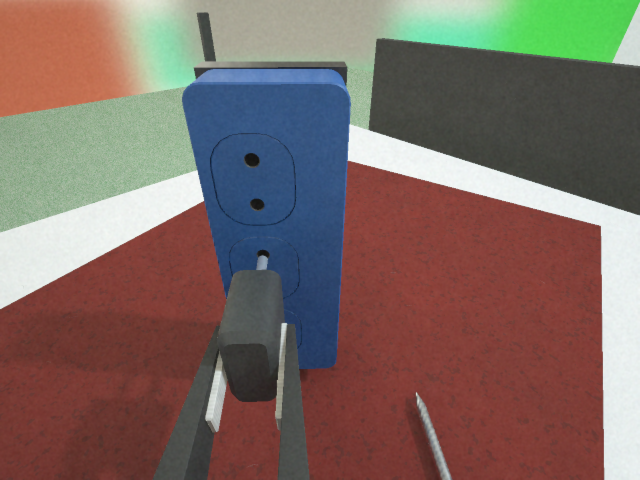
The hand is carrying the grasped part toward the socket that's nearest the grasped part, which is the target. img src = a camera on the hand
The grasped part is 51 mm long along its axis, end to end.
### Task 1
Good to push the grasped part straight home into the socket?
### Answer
Yes. It's lined up and straight, so push it straight in.
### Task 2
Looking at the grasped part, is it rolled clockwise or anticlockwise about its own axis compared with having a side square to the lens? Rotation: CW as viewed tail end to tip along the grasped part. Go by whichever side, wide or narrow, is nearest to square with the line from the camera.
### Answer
Anticlockwise
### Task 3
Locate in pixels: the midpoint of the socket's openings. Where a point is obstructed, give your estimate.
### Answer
(265, 270)
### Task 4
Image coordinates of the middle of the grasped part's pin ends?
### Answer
(264, 274)
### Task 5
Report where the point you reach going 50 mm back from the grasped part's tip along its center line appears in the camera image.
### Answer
(251, 373)
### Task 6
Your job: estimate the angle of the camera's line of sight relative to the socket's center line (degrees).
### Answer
42°
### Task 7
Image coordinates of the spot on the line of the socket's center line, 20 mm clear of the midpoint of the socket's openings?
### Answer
(260, 302)
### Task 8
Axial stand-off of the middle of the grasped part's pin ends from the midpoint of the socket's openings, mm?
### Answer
2 mm
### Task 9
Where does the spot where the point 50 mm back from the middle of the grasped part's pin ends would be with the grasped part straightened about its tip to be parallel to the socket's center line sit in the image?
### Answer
(250, 372)
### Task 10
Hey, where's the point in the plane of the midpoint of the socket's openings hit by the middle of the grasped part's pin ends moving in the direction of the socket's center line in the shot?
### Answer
(265, 271)
